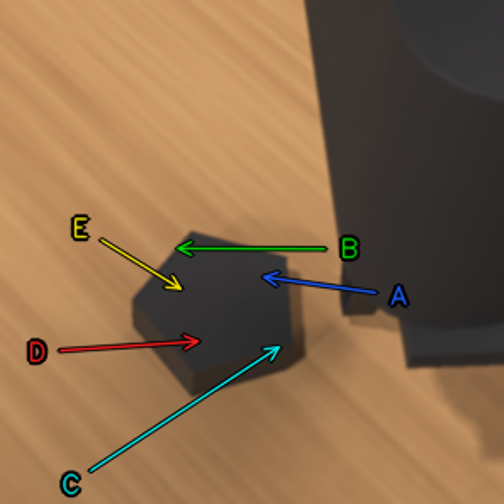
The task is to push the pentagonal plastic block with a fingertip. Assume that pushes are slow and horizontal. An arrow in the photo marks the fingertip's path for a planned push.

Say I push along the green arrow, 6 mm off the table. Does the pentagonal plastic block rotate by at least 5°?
Yes.
